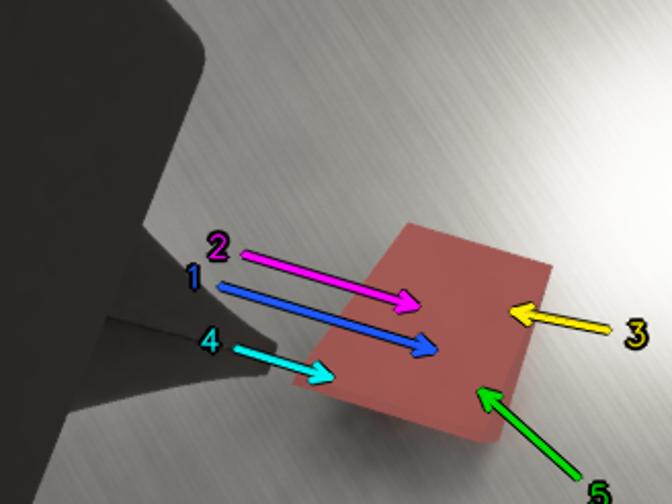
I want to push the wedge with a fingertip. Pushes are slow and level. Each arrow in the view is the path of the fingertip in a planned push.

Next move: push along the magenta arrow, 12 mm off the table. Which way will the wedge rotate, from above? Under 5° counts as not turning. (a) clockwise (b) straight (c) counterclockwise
a
